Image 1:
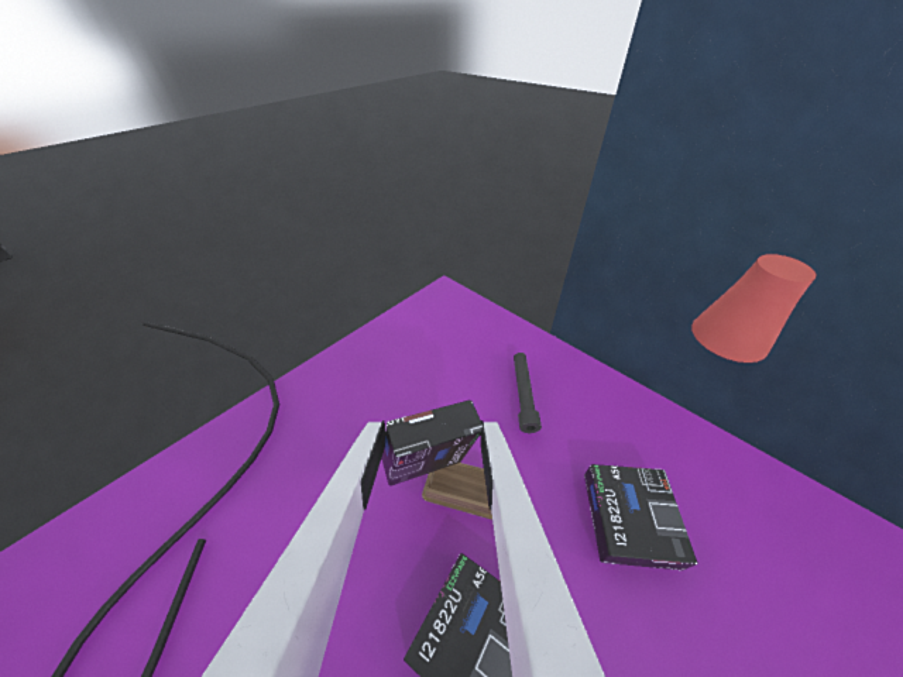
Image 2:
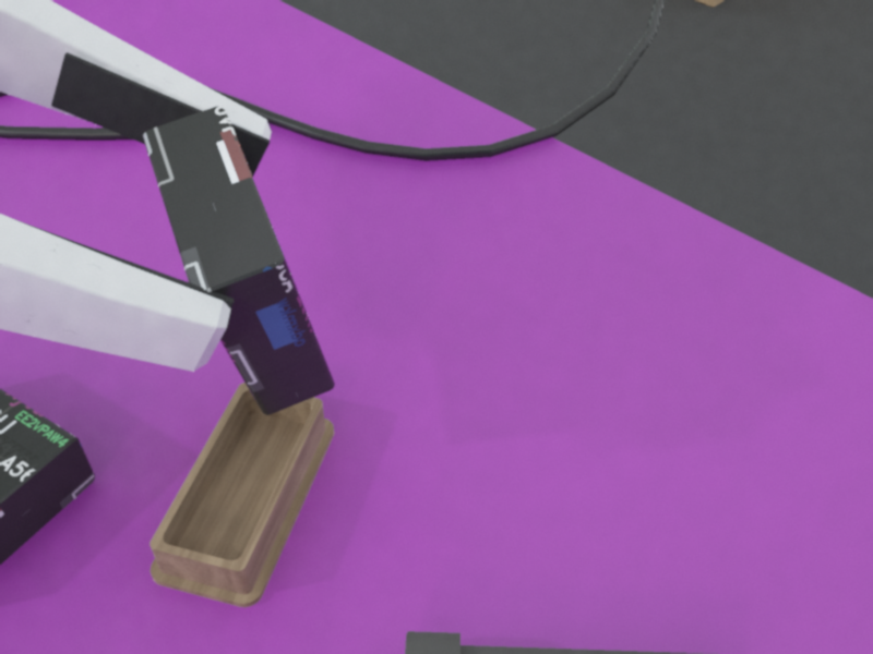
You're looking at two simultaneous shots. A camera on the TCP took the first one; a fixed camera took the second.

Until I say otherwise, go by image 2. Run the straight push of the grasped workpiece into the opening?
No. Swing the grasped workpiece's tail end 9° to the right and 11° further from the camera, pivoting on its leading end. Turn it 37° clockwise, as seen from its tail end. Shift the grasped workpiece 12.8 mm to the left and 22.9 mm nearer to the camera. Then guide it straight in.
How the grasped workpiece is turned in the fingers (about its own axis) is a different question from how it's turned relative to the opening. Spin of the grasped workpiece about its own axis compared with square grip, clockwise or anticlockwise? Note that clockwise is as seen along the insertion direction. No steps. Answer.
anticlockwise
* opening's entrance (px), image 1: (467, 482)
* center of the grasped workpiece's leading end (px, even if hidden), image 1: (422, 459)
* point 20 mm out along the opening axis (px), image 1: (468, 468)
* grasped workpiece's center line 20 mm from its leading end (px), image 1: (427, 446)
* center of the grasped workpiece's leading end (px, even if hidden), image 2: (272, 327)
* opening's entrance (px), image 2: (242, 468)
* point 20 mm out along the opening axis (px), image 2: (228, 411)
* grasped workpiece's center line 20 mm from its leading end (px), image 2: (249, 277)
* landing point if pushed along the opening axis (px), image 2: (282, 382)
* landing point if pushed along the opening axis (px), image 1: (424, 473)
